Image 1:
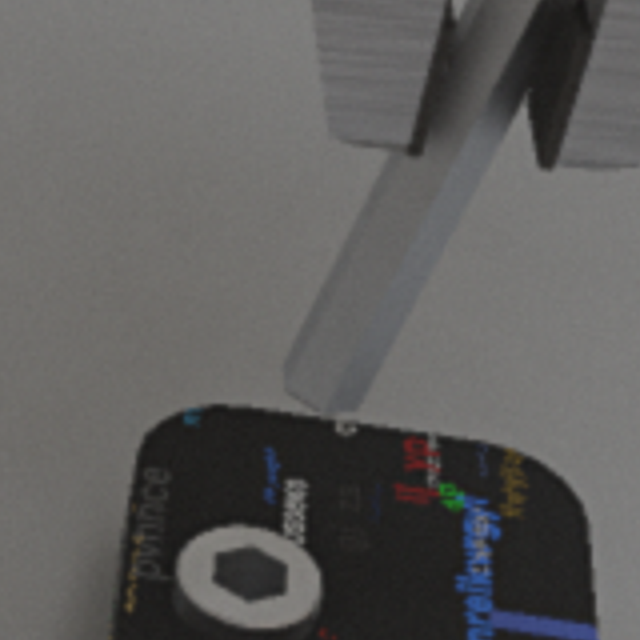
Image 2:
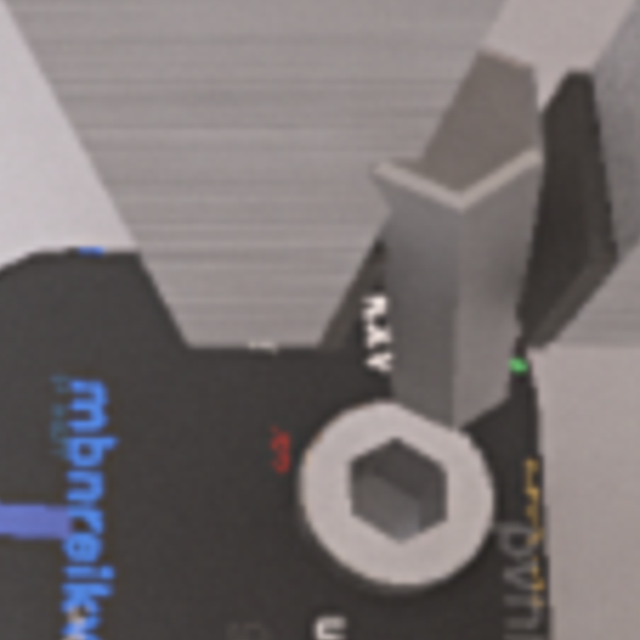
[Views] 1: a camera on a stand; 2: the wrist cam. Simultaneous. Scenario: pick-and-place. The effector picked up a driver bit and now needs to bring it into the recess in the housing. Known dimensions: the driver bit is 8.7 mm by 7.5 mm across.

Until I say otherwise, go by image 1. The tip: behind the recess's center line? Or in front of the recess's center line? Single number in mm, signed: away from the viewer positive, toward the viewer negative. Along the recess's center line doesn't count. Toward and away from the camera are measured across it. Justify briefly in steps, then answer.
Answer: Image 1: tip at (317, 392), recess at (250, 573)
Image 2: tip at (446, 372), recess at (398, 489)
Let g be the gap along the axis, d the offset away from image 1's camera, and s the offset to the right in image 1
s ≈ 2.2 mm
In image 1 it looks 19.0 mm out along the axis: 0.73 g + 0.68 d = 19.0
In image 2 it looks 8.7 mm out along the axis: 0.35 g - 0.82 d - 0.46 s = 8.7
Solving: g = 26.5 mm, d = -0.5 mm
Answer: -0.5
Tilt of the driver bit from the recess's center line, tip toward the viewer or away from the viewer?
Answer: toward
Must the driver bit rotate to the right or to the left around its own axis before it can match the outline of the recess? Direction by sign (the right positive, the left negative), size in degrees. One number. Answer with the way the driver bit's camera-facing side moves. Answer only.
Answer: -4
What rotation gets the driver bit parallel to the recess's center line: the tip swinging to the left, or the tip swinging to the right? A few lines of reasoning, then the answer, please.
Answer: Tip at (317, 392)
30 mm back along its center line: (451, 135)
If it were straight, that would be at (379, 140)
The difference has a component of 69.1 px to the right
At about 11.28 px/mm, that's 69.1 / 11.28 = 6.1 mm
Its upper end leans asin(6.1 / 30) = 12° that way, so its tip points to the left
Answer: right
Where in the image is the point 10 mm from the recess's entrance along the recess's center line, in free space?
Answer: (266, 505)
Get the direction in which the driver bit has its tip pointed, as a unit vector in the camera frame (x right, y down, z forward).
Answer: [-0.27, 0.77, 0.58]
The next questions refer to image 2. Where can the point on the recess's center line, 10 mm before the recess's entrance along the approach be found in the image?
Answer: (425, 454)
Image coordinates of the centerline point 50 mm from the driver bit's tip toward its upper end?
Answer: (451, 175)
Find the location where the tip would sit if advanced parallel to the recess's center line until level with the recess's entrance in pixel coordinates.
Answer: (371, 477)
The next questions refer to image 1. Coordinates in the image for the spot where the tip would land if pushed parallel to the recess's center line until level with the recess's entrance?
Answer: (270, 582)
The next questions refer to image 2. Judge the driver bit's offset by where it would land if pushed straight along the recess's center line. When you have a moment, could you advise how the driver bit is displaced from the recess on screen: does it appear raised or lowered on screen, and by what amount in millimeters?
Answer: Raised, 1.0 mm
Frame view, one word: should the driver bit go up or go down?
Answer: down
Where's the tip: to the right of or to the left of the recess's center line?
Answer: left
